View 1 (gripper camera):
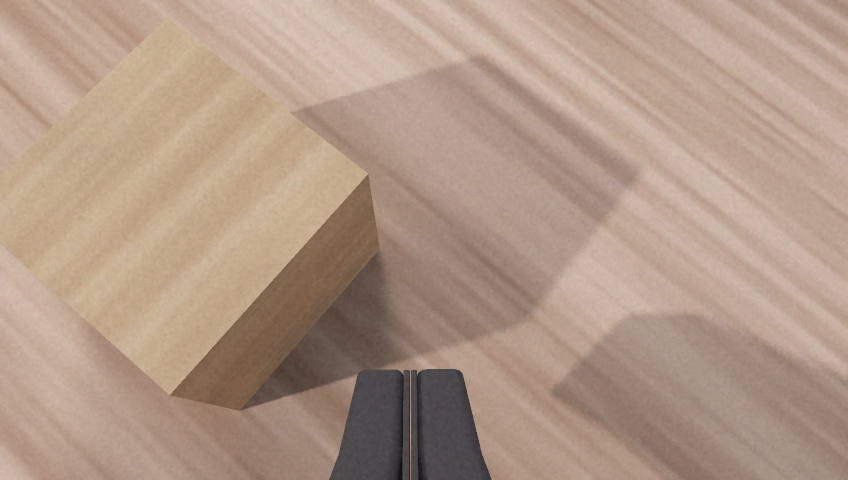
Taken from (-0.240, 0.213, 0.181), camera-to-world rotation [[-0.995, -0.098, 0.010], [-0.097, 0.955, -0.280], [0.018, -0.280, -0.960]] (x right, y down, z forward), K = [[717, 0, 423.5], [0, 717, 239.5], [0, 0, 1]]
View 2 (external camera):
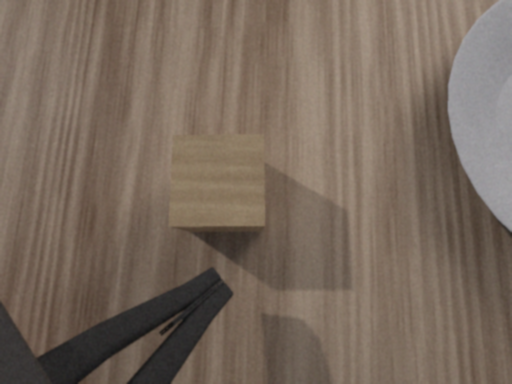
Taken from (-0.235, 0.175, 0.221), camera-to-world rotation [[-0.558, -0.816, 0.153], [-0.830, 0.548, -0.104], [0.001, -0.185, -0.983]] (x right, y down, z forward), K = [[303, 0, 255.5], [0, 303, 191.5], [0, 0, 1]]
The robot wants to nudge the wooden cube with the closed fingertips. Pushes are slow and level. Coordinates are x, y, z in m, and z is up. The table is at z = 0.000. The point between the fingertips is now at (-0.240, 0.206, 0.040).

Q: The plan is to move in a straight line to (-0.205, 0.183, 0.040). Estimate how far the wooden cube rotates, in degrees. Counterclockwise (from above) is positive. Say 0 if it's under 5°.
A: 0

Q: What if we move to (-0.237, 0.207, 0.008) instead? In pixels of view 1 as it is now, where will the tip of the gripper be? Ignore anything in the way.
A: (398, 420)

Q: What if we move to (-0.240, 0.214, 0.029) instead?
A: (406, 451)

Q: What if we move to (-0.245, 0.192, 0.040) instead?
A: (446, 340)
